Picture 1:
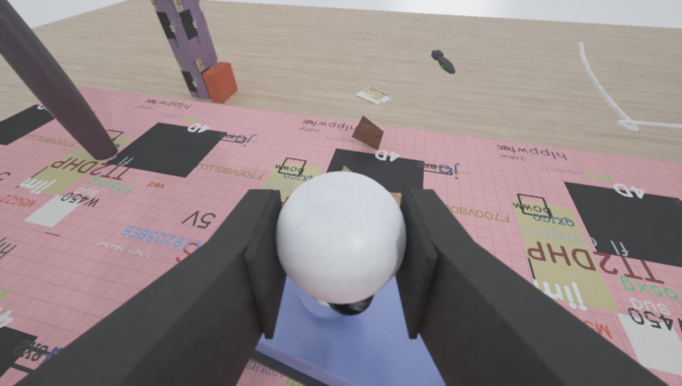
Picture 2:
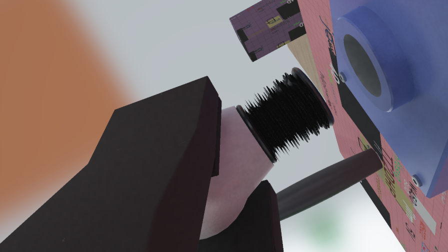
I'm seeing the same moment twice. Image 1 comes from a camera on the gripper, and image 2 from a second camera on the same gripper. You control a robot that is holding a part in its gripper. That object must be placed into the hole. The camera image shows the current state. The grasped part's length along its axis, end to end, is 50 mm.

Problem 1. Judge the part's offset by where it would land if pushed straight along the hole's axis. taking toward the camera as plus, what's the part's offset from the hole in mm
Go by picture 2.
+12 mm

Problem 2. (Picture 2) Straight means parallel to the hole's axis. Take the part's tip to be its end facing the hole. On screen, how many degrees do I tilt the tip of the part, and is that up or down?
6.0°, down

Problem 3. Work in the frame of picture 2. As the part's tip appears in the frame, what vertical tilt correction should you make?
Tip tilted down

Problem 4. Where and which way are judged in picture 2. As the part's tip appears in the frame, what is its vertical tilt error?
Tip tilted up
